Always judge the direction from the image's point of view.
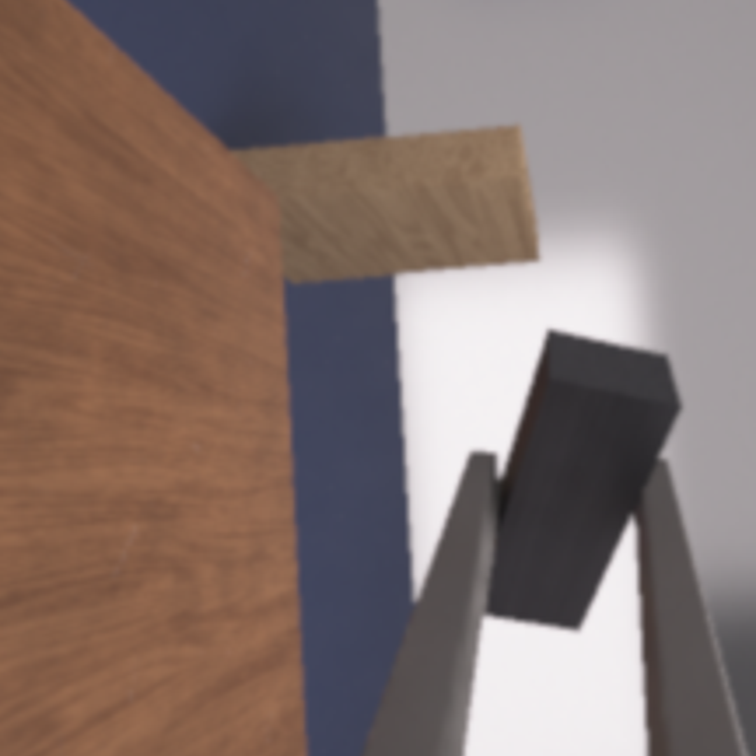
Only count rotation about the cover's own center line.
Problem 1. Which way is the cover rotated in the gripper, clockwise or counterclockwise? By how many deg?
clockwise, 14°
